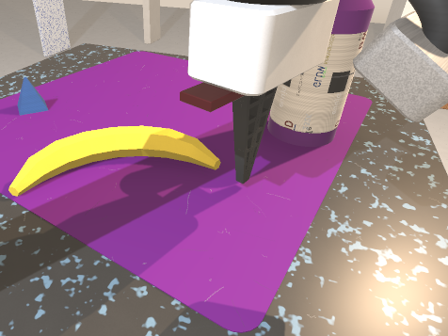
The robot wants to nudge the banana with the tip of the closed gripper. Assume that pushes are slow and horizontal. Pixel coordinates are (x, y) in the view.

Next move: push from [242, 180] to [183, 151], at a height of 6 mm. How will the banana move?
It slides, and turns counterclockwise by about 10° (seen from above).
